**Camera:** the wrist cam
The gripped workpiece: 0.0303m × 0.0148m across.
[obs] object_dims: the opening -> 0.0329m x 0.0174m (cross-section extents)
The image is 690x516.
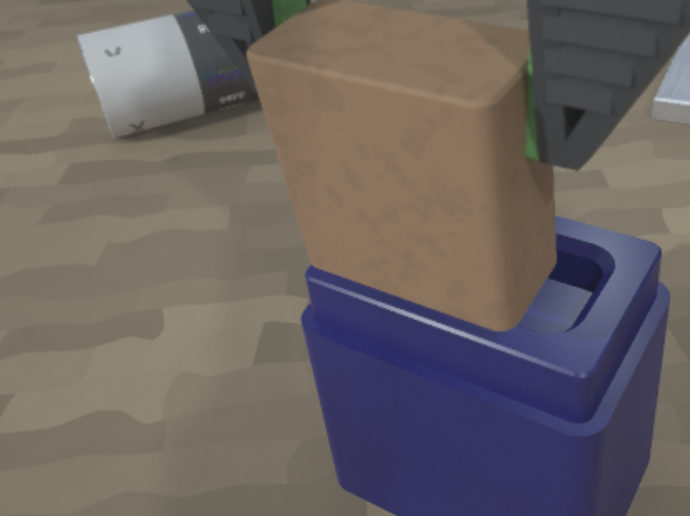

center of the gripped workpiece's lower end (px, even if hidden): [430, 261]
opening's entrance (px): [483, 259]
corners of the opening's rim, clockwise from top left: [357, 262], [420, 201], [610, 256], [562, 331]
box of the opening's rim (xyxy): [357, 201, 610, 331]
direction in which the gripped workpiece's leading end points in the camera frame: [0.10, 0.77, 0.63]
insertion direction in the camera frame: [0.05, 0.82, 0.56]
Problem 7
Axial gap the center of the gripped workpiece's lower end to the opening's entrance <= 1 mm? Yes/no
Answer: no
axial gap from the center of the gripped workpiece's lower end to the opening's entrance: 0.009 m
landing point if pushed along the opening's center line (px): [435, 313]
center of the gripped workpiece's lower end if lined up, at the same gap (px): [480, 208]
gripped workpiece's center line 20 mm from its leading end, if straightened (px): [417, 124]
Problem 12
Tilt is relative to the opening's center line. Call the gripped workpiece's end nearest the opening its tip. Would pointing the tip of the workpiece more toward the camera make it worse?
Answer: No
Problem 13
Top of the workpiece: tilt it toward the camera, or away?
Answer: Away
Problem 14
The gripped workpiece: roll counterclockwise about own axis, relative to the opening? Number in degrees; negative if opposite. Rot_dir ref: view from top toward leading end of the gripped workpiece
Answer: 0.0
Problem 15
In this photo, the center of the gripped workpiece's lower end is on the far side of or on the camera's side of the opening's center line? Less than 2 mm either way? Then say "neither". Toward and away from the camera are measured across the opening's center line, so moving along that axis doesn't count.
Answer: camera's side
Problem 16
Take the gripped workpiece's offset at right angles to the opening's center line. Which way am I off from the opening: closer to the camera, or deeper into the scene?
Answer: Closer to the camera.
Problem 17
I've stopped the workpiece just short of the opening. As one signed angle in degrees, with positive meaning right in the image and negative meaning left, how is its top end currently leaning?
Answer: -2.8°
